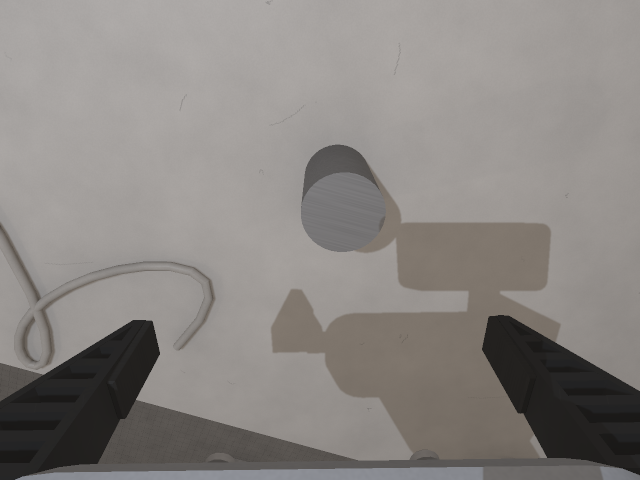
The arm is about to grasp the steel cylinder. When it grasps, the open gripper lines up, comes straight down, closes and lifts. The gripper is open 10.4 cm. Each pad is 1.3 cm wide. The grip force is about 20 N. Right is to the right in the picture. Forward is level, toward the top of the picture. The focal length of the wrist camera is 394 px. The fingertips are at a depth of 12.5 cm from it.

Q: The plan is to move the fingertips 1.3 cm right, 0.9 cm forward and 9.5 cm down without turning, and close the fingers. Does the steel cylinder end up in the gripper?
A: Yes

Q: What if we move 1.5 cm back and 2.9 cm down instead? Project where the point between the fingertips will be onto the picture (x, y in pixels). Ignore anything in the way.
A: [320, 317]
